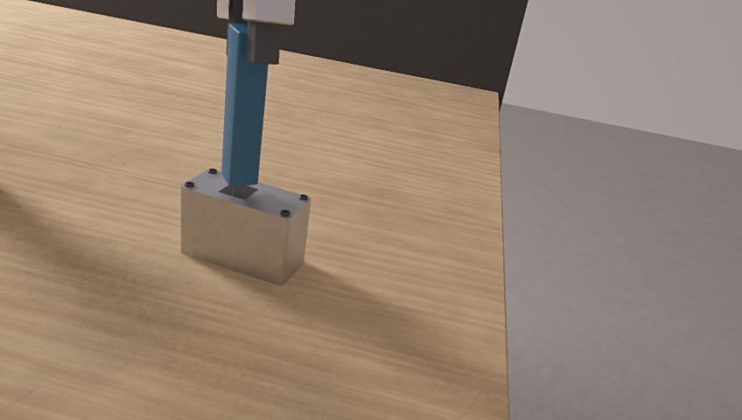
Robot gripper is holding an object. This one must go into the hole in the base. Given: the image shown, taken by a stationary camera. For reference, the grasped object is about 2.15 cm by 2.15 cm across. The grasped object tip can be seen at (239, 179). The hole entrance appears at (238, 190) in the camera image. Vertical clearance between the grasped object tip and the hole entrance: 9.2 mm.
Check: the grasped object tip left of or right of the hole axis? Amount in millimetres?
0.0 mm

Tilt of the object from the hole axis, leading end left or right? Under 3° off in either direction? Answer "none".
none

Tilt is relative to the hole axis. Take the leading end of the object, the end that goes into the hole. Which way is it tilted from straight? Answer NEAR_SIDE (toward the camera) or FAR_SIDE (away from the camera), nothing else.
FAR_SIDE

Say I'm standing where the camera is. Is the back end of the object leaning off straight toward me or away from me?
Toward

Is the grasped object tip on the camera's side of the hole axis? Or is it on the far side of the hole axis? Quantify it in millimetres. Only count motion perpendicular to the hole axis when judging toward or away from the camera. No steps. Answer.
0.0 mm

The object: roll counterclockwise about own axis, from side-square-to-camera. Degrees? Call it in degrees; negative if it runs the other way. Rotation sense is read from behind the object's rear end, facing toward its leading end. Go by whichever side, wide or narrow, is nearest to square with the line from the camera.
20.5
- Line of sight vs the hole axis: 64.3°
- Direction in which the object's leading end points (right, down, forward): [-0.17, 0.85, 0.49]
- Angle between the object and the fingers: 13.9°
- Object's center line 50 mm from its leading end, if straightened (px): (243, 113)
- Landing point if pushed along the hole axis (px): (238, 190)
